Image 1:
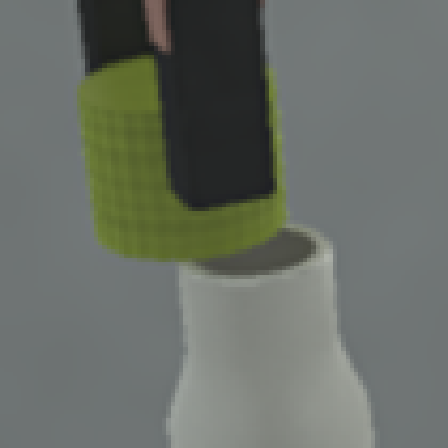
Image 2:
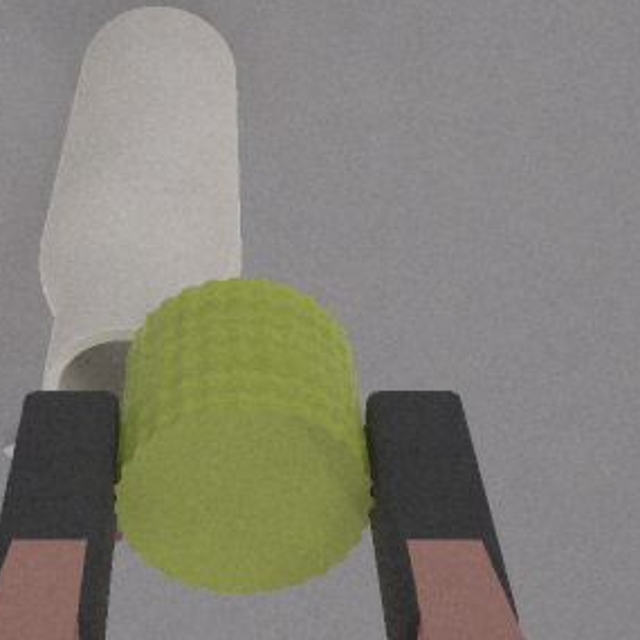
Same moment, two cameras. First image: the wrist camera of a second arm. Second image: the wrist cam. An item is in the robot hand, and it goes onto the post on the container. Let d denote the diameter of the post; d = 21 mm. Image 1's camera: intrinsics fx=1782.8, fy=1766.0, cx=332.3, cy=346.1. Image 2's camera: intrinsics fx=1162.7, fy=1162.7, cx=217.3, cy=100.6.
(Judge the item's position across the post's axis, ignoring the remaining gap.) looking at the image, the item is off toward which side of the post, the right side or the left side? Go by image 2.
the right side

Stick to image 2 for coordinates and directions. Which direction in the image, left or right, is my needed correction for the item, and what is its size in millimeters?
Left, 13.5 mm

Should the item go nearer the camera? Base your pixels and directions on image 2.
No
